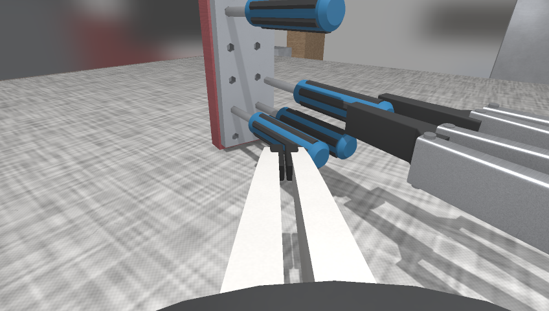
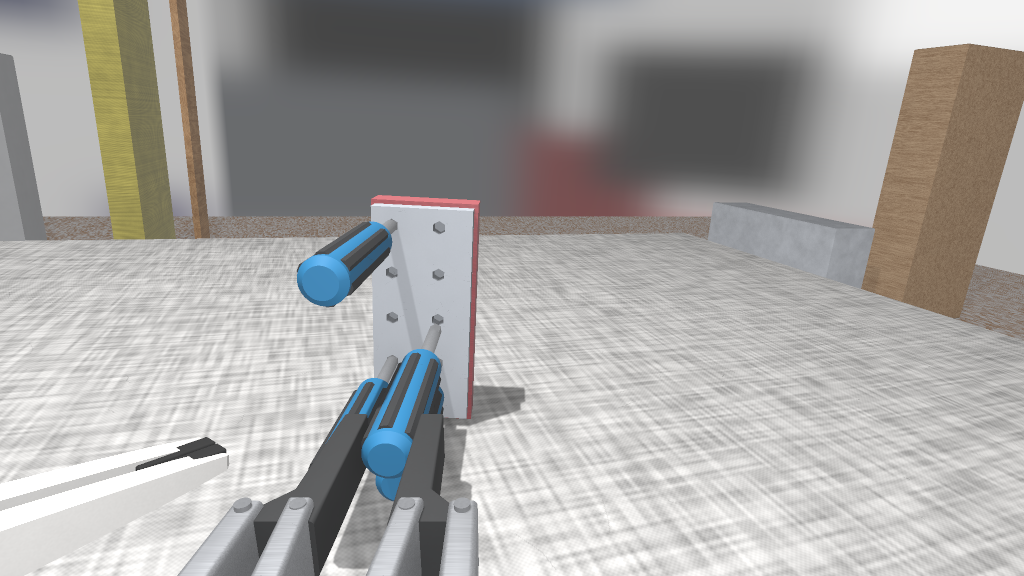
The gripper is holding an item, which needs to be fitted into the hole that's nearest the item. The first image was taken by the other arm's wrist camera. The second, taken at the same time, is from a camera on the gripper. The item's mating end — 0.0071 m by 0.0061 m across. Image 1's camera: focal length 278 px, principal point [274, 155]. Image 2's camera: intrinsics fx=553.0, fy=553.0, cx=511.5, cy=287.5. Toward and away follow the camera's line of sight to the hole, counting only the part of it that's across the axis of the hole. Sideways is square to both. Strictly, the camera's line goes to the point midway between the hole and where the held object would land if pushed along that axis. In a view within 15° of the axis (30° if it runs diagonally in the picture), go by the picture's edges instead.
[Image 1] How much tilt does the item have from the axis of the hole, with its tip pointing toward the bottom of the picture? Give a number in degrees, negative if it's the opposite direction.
0.0

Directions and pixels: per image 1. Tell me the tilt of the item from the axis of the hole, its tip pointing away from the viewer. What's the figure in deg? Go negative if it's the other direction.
0.0

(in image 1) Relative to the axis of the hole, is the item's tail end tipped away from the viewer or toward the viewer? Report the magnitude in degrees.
0.0°

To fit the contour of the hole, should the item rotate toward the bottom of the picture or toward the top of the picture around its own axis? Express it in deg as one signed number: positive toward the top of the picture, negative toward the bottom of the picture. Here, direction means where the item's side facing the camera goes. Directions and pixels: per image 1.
3.0

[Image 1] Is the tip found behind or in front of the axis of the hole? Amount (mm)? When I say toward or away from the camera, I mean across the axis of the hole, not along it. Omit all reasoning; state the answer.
behind, 0.9 mm

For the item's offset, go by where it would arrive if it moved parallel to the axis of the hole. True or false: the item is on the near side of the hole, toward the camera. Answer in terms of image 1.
False
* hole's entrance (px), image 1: [257, 77]
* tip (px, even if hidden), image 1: [266, 80]
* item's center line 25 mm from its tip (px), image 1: [282, 85]
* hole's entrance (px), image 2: [437, 320]
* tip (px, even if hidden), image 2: [435, 329]
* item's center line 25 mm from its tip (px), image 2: [429, 345]
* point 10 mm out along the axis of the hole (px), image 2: [435, 325]
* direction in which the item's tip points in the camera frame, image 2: [0.00, -0.28, 0.96]
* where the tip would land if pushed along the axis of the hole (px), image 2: [439, 320]
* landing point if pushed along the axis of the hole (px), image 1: [258, 77]
